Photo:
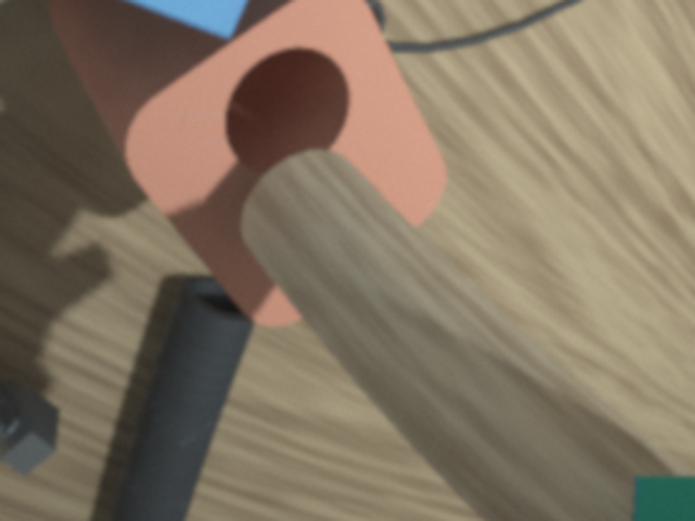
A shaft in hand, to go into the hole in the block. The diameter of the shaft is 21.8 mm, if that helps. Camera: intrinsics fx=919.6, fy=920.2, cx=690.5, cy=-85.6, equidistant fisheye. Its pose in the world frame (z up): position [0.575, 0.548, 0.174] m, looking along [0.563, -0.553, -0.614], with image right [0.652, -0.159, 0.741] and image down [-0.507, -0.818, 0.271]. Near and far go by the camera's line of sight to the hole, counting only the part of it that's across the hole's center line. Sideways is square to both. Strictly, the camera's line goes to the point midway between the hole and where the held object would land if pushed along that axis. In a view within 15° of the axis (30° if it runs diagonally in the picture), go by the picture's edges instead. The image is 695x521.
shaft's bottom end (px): (302, 207)
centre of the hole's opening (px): (289, 113)
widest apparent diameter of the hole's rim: 138 px
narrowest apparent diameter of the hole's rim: 114 px
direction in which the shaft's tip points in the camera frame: [-0.75, -0.37, 0.56]
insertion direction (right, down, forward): [-0.74, -0.27, 0.61]
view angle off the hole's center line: 37°
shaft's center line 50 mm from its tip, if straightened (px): (498, 405)
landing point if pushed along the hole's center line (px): (286, 190)

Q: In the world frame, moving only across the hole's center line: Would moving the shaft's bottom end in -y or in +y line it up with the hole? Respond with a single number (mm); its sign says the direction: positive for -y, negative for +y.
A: -12.1

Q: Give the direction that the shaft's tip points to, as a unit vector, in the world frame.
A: [0.01, 0.11, -0.99]

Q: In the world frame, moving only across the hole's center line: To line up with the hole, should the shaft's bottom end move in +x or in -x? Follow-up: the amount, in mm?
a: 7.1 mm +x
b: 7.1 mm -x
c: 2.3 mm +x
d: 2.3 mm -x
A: a

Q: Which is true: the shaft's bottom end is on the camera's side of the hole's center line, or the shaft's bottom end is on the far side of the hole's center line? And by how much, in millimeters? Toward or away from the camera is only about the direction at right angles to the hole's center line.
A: far side, 10.9 mm

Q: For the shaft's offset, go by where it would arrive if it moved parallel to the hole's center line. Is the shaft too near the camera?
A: No

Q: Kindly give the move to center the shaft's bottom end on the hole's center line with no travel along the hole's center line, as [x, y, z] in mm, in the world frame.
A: [7.1, 12.1, 0.0]

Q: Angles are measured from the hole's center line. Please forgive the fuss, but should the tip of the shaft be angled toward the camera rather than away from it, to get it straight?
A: No

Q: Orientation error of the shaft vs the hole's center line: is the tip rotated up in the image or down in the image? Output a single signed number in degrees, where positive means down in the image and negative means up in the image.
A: -2

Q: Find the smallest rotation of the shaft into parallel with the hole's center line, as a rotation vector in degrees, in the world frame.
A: [-6, 1, 0]
